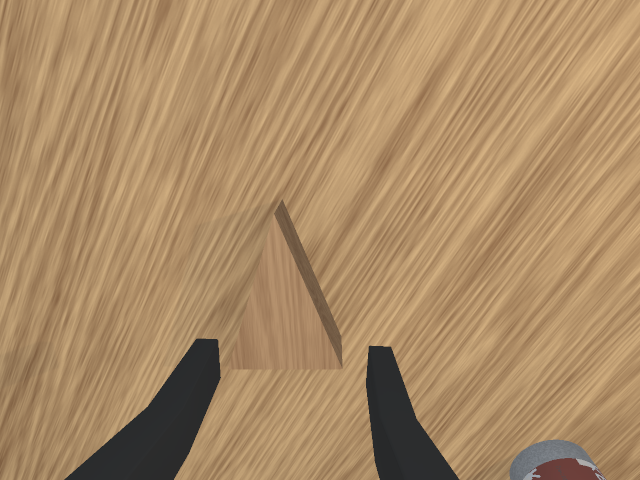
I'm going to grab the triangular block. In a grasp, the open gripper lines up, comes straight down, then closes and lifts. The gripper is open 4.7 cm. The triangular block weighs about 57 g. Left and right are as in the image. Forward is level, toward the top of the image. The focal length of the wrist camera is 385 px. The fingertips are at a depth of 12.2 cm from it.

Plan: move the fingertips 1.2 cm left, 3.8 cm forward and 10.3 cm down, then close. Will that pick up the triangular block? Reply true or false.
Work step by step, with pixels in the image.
Open fingertips: [245, 182] and [332, 185]
Their height above the table: 0.8 cm
Way in: clear.
Between the pads: nothing. They close 0.3 cm to the side of it.
Answer: false
